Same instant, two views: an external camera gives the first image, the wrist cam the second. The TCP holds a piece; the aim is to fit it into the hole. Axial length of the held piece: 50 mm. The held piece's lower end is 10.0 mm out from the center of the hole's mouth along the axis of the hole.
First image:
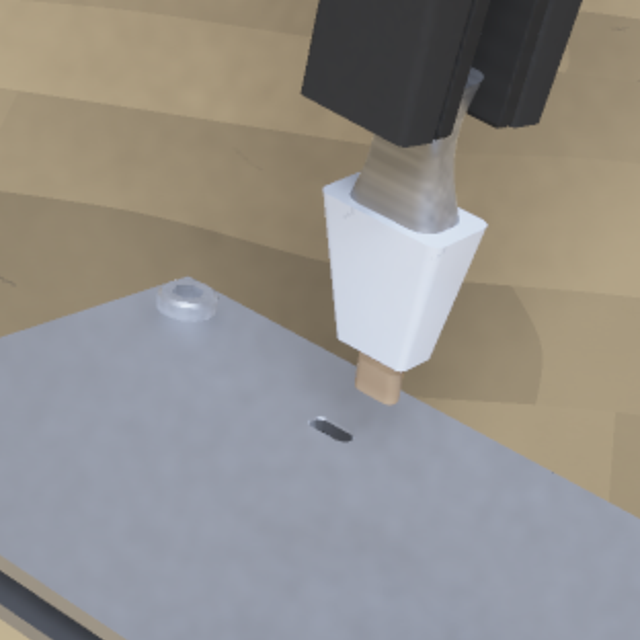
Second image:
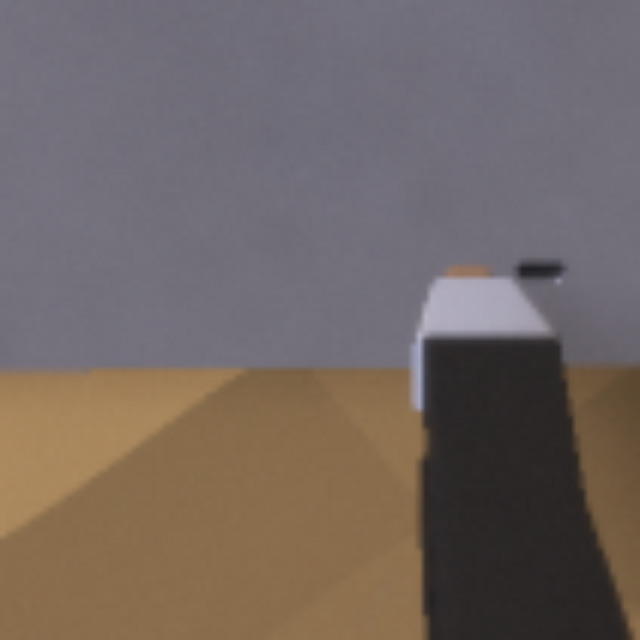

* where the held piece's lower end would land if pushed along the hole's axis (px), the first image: (363, 488)
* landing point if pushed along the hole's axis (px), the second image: (454, 224)
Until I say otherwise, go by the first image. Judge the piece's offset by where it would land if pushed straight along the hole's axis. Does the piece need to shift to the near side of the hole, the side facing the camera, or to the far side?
far
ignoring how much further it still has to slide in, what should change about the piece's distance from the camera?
make it farther
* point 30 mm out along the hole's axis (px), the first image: (369, 138)
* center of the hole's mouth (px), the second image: (540, 272)
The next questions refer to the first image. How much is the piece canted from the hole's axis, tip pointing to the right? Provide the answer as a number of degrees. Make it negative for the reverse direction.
-0.5
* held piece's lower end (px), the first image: (376, 393)
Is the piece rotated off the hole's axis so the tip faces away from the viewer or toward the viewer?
away
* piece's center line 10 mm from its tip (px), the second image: (477, 325)
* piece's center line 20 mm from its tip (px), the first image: (406, 195)
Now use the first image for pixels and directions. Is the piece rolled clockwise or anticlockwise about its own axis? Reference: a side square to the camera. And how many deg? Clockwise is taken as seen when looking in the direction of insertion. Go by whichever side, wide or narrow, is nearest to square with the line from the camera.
clockwise, 35.5 degrees
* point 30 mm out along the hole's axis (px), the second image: (595, 439)
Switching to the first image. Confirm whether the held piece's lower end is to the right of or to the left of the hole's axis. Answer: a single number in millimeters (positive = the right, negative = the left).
+4
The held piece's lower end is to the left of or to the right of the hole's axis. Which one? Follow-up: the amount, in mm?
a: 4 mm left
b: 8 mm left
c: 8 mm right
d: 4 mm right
d
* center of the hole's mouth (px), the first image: (331, 429)
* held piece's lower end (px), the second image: (467, 274)
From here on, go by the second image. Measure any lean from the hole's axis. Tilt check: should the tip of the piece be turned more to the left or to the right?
left
